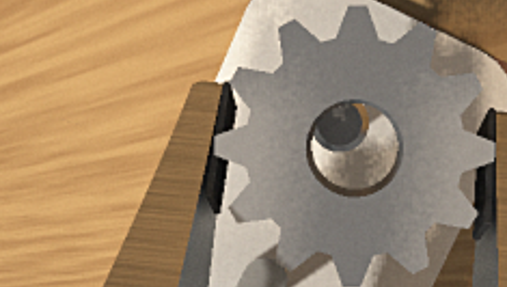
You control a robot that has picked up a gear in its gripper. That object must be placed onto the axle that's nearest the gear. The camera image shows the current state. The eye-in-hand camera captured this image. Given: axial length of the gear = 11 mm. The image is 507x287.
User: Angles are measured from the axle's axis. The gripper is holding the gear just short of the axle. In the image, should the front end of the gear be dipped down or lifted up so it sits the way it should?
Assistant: up
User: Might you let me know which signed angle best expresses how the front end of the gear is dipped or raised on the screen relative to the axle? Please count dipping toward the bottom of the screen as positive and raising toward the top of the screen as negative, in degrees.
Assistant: +2°
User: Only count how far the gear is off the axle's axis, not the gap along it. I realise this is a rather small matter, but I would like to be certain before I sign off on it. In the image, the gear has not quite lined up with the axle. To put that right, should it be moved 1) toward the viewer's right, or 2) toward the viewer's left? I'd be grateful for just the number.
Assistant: 2
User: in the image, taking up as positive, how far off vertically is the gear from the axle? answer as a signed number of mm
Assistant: -2.4 mm
